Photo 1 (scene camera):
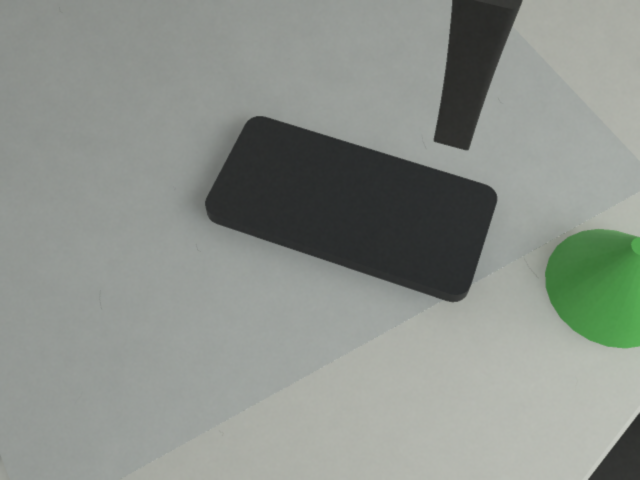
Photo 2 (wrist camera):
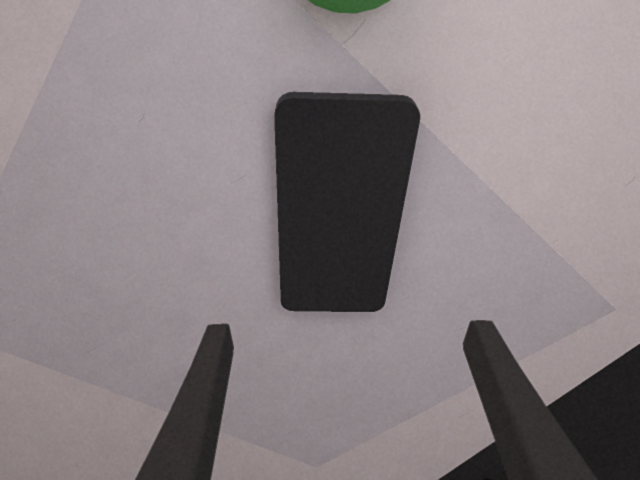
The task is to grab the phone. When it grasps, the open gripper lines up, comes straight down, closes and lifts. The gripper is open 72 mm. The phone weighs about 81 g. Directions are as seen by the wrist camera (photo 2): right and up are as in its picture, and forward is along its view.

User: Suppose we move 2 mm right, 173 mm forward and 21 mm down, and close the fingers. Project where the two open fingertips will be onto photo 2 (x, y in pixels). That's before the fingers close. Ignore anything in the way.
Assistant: (285, 310) and (385, 308)

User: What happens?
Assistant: A finger hits the phone on the way in.

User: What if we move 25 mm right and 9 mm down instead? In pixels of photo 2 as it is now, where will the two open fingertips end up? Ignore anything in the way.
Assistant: (313, 364) and (547, 361)
